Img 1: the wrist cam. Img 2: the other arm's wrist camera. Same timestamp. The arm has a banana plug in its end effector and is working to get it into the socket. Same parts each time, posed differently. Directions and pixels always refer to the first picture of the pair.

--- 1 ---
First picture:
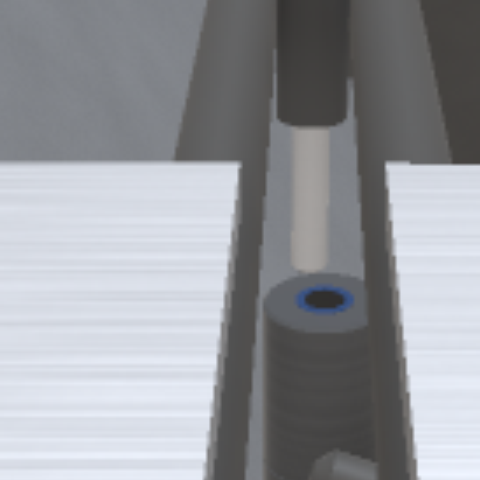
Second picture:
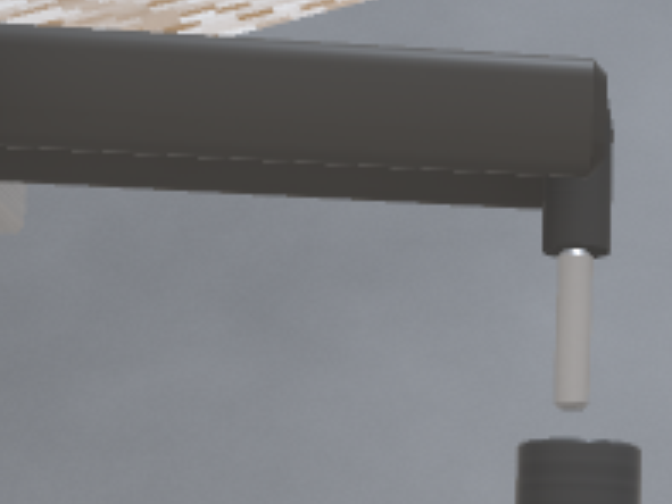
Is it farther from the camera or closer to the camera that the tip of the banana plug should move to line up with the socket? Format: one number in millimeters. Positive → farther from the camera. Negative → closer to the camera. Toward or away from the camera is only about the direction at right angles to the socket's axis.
+1.0
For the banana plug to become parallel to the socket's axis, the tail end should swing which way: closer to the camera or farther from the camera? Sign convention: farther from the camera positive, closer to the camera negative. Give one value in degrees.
0
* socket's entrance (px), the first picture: (324, 299)
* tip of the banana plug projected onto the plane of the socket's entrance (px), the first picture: (309, 303)
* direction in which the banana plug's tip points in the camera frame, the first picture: [-0.02, 0.98, 0.22]

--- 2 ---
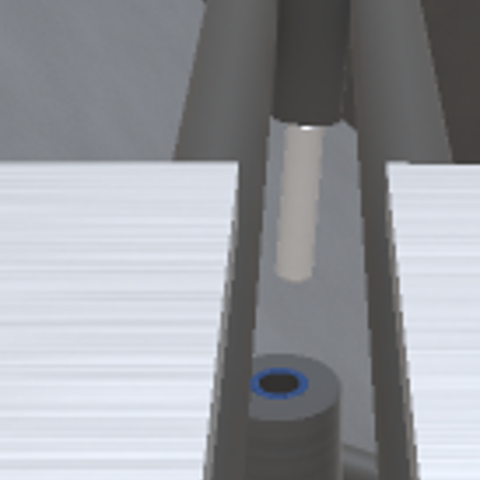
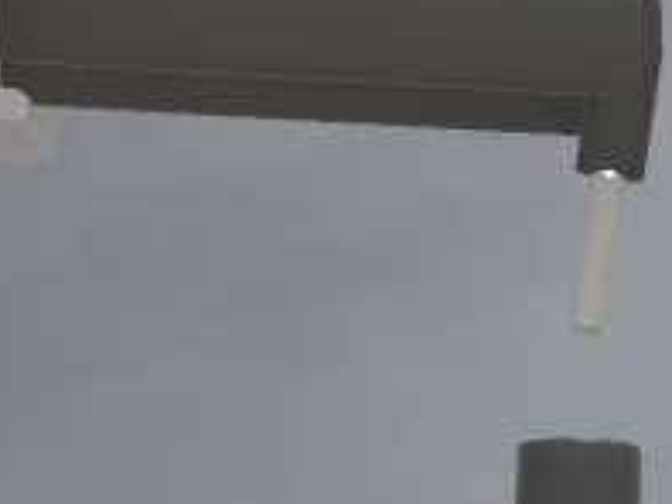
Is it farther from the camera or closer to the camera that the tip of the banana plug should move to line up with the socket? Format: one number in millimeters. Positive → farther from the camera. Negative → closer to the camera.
-0.1
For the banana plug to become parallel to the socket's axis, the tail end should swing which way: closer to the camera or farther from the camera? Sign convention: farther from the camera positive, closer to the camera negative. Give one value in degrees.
-7
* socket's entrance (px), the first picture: (279, 383)
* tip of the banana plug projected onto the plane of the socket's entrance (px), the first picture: (292, 383)
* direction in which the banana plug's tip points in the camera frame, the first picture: [-0.08, 0.99, 0.10]

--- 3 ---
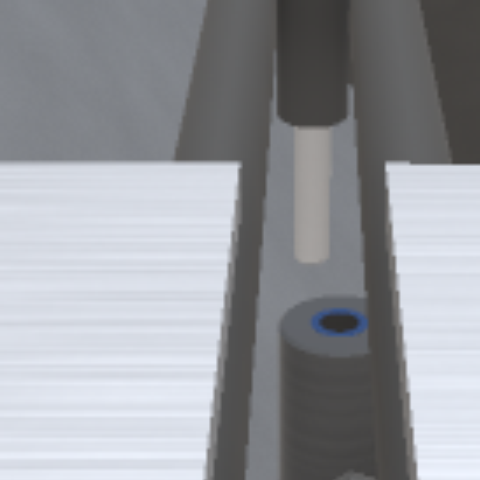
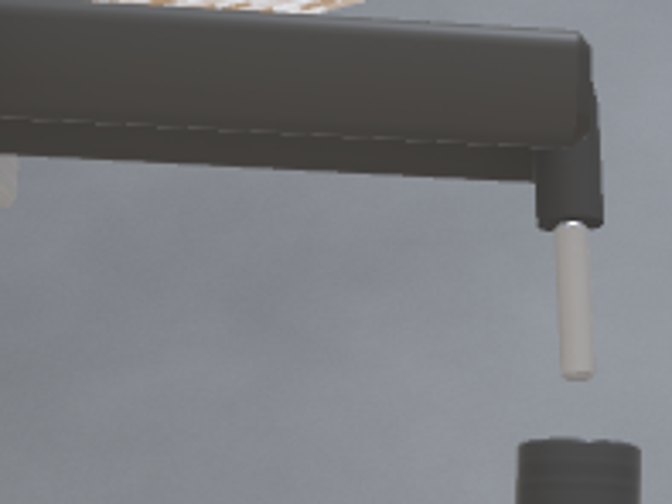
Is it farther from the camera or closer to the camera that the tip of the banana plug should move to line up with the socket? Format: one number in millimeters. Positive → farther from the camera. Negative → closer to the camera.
+0.1
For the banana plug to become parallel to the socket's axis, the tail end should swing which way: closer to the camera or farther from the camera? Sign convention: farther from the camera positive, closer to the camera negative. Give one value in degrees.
+5
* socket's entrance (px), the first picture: (339, 322)
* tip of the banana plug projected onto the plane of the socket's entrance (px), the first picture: (311, 323)
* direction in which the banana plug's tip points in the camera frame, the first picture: [-0.01, 0.96, 0.30]

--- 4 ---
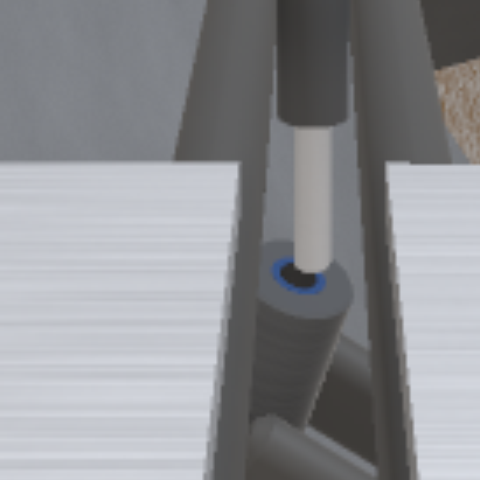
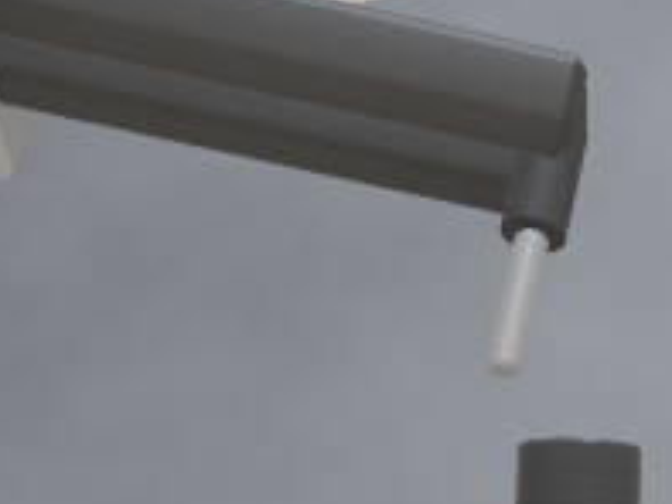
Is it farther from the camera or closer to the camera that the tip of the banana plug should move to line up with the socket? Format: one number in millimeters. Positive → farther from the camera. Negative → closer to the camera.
+8.8
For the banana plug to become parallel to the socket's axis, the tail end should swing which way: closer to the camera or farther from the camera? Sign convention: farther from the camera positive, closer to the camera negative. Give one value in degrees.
-8
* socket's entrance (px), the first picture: (298, 276)
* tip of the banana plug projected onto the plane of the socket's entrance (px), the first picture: (292, 323)
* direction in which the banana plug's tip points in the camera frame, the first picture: [-0.01, 0.98, 0.22]

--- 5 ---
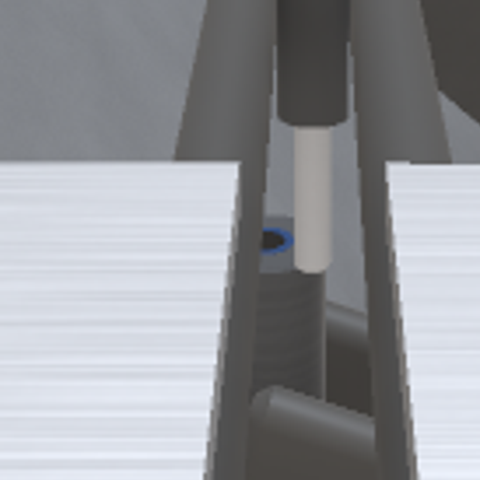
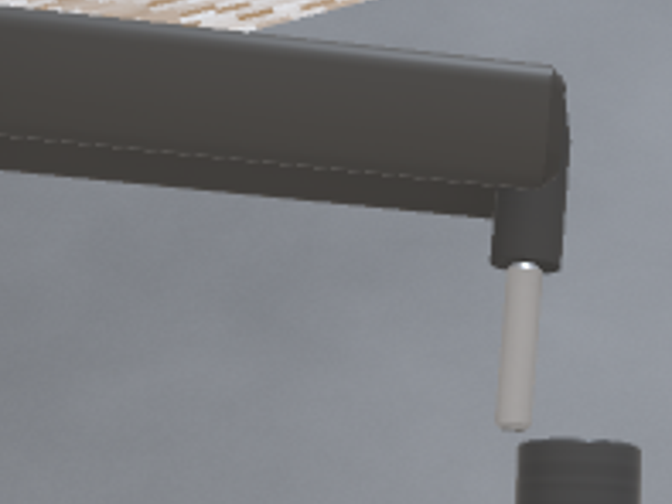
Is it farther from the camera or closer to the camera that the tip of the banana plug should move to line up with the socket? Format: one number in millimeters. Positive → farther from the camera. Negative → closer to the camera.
+8.0
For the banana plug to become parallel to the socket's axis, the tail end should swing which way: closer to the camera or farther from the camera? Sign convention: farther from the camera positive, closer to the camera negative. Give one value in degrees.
-2
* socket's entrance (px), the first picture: (265, 240)
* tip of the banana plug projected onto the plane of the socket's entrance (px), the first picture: (312, 274)
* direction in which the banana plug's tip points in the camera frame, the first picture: [-0.01, 0.98, 0.22]

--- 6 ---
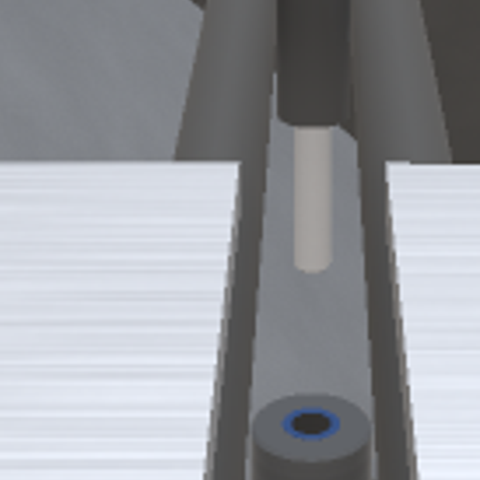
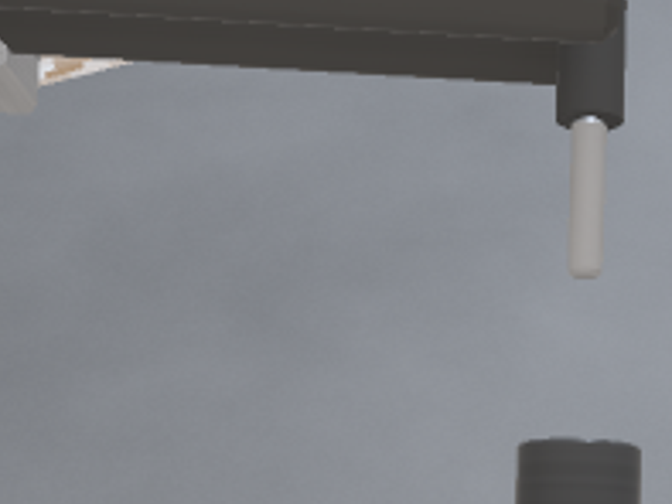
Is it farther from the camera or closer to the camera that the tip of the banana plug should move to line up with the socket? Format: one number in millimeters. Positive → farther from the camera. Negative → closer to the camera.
0.0
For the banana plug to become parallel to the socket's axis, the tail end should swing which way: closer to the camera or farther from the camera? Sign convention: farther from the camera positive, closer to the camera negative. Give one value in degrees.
0
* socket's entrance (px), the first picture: (311, 423)
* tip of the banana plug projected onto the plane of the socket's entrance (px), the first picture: (311, 423)
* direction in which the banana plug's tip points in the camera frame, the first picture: [-0.01, 0.98, 0.22]
